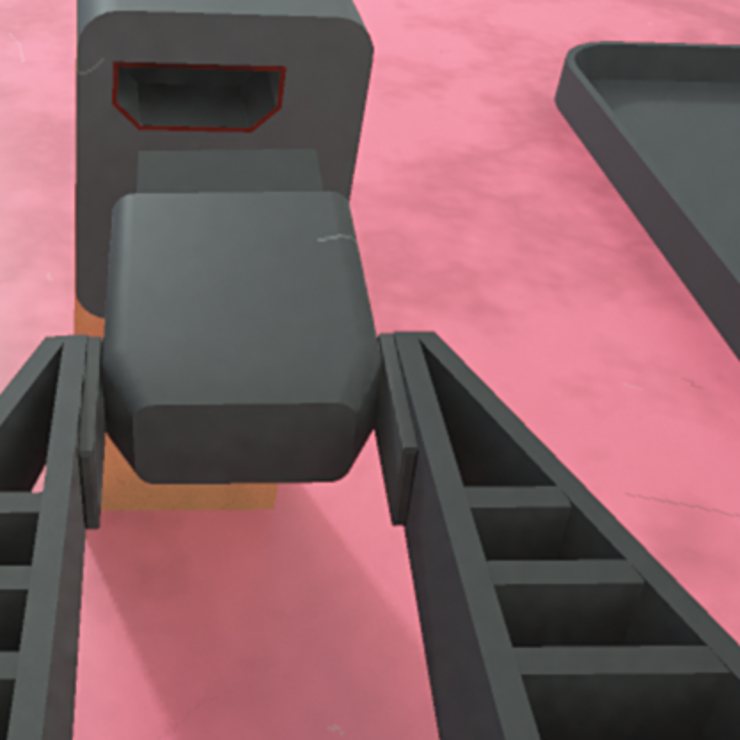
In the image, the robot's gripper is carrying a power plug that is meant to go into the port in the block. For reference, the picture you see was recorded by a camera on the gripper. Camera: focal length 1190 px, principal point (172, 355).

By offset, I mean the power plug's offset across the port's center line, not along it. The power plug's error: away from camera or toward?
Away from the camera.
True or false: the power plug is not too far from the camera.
False
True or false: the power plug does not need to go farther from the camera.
True
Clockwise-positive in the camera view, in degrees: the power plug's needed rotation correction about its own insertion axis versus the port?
4°
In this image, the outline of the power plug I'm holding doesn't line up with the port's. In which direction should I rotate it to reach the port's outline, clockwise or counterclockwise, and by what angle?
Clockwise, 4°.
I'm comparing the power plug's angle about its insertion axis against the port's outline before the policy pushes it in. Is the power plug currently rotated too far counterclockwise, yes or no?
Yes.
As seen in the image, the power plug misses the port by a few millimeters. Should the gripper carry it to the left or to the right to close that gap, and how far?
To the left, 1.6 mm
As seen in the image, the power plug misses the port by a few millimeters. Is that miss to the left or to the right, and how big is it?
To the right, 1.6 mm
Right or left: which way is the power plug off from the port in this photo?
It's off to the right.
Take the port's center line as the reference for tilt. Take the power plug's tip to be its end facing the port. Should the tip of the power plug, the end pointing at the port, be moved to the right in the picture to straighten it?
No
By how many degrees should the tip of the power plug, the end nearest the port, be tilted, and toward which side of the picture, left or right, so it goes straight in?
4° to the left
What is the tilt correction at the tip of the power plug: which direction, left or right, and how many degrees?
Left, 4°
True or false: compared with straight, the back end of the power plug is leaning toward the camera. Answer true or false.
false
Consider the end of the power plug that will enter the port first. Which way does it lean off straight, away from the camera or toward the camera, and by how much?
Toward the camera, 2°
